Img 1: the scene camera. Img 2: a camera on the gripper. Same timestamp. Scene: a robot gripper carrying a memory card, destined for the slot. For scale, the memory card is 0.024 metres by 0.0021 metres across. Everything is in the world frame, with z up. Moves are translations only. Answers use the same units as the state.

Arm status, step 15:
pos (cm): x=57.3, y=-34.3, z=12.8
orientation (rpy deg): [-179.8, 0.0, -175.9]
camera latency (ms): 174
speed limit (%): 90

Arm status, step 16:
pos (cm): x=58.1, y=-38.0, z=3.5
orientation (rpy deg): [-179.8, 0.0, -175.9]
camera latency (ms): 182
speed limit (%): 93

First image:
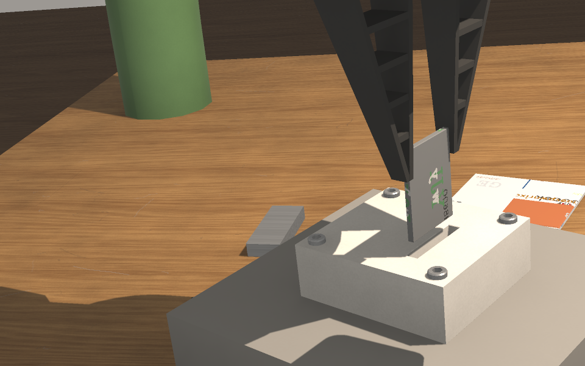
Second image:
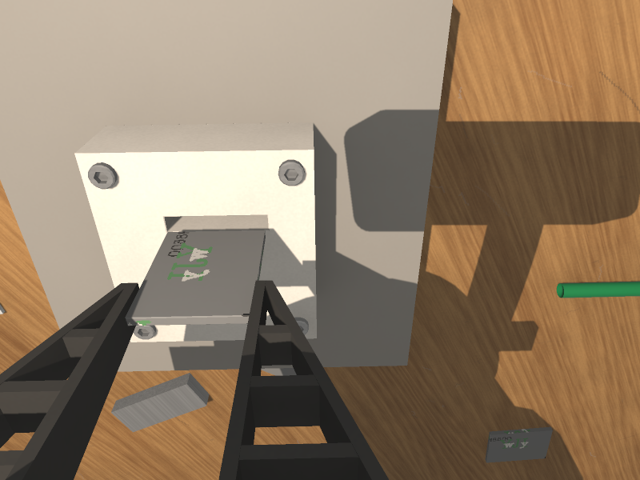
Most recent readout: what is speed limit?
93%

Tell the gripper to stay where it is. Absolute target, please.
x=58.1, y=-38.0, z=3.5

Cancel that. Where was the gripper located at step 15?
x=57.3, y=-34.3, z=12.8
